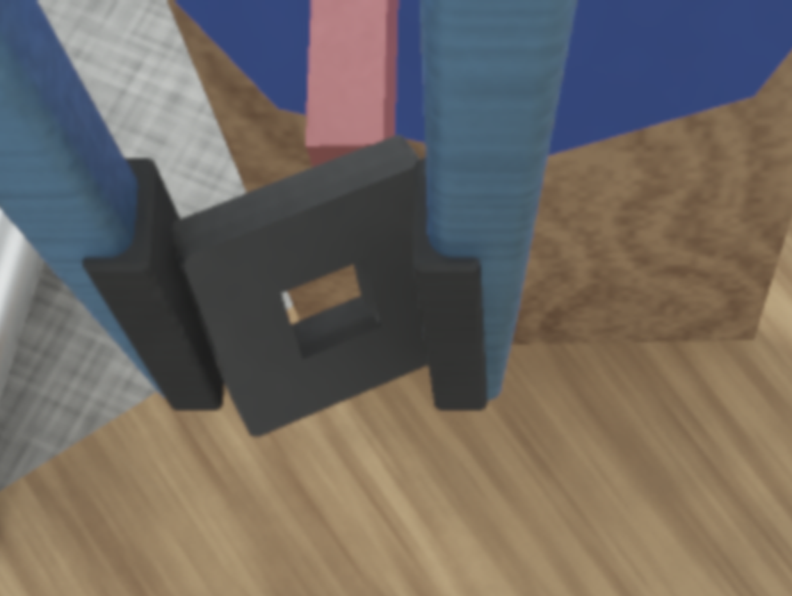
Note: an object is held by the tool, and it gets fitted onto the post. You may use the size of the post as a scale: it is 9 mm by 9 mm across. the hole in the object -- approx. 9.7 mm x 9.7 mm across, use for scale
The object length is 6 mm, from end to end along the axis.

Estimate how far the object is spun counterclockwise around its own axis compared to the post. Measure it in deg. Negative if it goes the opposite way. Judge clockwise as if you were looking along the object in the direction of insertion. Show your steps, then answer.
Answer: Across its leading end, its midline runs from [200, 323] to [421, 234]
Matched to the post, that would run from [202, 327] to [421, 230]
So it's rolled about 2° clockwise
Final answer: -2

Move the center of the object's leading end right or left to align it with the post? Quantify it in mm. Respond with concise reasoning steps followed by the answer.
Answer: Leading end at [313, 278], post at [350, 169]
Gap along the axis ≈ 17.6 mm
Pushed straight on, it lands at [318, 139]
Its miss has a component of 33.3 px left
Scale that way ≈ 8.68 px/mm
Offset = 33.3 / 8.68 = 3.8 mm
Final answer: 3.8 mm right

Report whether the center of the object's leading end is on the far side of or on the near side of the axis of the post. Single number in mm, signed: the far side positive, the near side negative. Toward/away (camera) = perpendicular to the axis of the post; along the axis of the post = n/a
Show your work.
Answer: Leading end at [313, 278], post at [350, 169]
Gap along the axis ≈ 17.6 mm
Pushed straight on, it lands at [318, 139]
Its miss has a component of 26.3 px to the near side
Scale that way ≈ 5.38 px/mm
Offset = 26.3 / 5.38 = 4.9 mm
Final answer: -4.9

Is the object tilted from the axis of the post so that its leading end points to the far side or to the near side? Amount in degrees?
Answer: 23 degrees to the far side

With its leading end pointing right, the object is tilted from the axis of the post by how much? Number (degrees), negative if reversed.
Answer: -23

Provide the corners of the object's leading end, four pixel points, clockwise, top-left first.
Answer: [161, 223], [403, 129], [436, 322], [233, 407]

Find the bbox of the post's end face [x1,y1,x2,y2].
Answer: [305, 144, 393, 192]

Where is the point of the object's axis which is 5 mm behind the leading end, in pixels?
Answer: [330, 305]

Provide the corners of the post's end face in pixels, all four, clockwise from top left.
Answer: [305, 145], [382, 144], [393, 191], [320, 192]

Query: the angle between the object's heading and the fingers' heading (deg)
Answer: 73

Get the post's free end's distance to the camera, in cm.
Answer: 16.0 cm

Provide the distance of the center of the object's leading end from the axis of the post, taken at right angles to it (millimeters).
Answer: 6.2
